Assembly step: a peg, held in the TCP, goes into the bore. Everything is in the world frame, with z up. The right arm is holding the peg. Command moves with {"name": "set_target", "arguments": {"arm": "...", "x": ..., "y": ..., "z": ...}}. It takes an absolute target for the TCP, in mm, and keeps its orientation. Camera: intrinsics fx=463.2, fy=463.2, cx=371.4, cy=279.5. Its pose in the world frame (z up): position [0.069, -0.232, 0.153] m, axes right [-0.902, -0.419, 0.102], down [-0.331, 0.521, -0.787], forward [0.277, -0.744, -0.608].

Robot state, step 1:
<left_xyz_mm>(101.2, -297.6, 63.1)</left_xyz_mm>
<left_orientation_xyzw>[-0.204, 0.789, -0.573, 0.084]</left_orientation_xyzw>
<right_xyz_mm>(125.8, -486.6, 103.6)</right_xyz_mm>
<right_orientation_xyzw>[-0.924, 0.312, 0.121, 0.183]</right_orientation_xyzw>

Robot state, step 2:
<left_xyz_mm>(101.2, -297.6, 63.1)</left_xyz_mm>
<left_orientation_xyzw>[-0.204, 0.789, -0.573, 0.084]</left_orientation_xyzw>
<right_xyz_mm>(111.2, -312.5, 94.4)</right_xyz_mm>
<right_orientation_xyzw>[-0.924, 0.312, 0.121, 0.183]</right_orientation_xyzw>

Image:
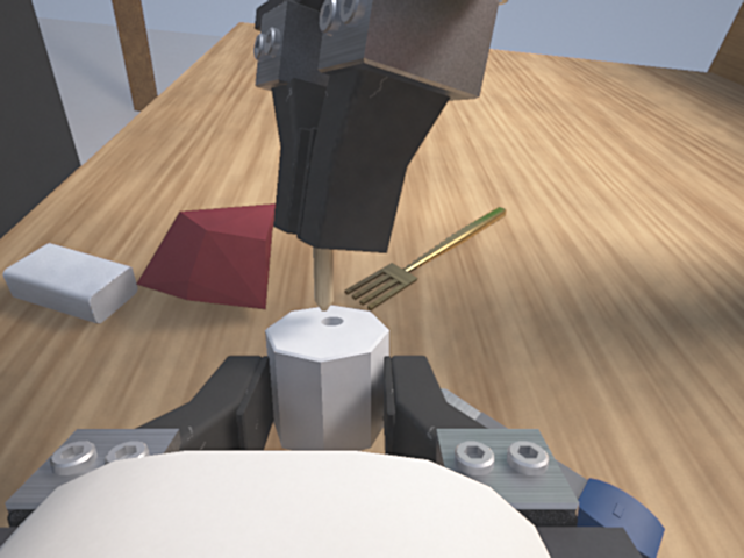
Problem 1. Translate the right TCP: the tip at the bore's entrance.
{"name": "set_target", "arguments": {"arm": "right", "x": 108.7, "y": -312.2, "z": 92.2}}
